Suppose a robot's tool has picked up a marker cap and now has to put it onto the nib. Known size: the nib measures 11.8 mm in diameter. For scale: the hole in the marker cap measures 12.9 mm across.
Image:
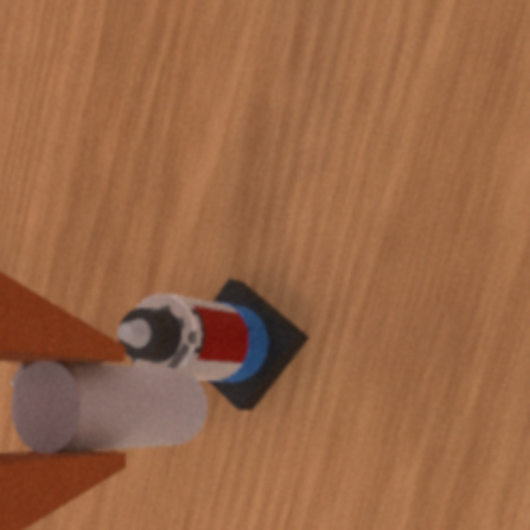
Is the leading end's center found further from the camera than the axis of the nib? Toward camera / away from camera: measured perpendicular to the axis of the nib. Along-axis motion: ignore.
No
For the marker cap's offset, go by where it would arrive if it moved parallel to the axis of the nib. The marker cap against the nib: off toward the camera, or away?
toward the camera
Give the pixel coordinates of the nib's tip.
(124, 332)
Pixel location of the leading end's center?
(174, 406)
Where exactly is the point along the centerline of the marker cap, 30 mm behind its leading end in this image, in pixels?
(75, 406)
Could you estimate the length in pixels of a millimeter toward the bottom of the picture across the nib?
4.9
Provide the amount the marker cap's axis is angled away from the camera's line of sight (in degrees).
33 degrees
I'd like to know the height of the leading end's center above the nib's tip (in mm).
0.3 mm
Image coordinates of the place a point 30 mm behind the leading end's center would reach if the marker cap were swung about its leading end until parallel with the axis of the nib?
(77, 407)
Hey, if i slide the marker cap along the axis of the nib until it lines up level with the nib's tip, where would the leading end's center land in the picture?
(175, 406)
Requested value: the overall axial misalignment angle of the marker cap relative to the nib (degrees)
1 degree
